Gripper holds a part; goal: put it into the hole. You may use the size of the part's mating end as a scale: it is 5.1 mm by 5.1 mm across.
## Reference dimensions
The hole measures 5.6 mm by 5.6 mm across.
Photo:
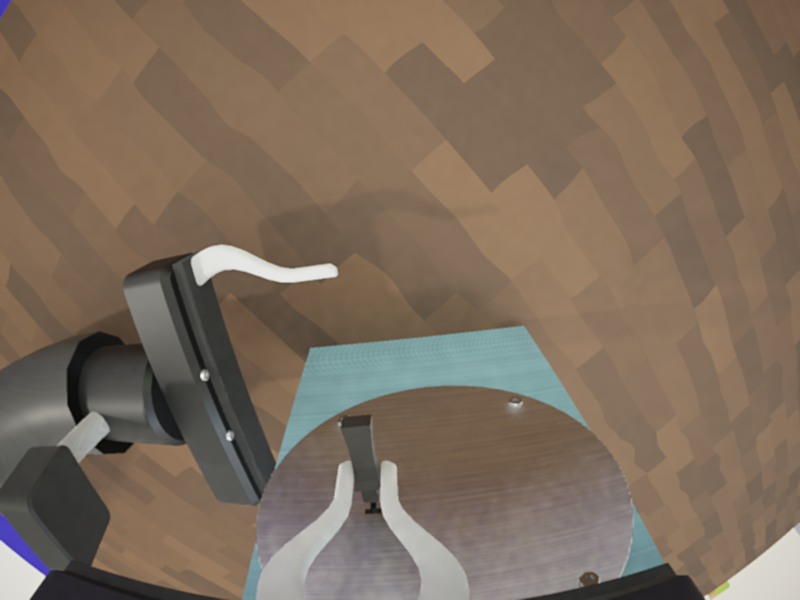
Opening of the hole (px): (373, 507)
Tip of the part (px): (372, 498)
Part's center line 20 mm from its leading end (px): (362, 450)
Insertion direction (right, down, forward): [0.10, 0.91, 0.39]
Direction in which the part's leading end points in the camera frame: [0.12, 0.96, 0.27]
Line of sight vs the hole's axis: 39°
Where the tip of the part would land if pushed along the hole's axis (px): (374, 507)
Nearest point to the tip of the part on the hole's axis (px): (371, 498)
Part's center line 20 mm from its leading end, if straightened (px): (362, 456)
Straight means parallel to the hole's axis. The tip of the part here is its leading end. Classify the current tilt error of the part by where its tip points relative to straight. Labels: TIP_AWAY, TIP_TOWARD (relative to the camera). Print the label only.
TIP_TOWARD
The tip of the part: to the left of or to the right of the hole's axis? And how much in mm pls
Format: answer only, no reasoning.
0.2 mm right
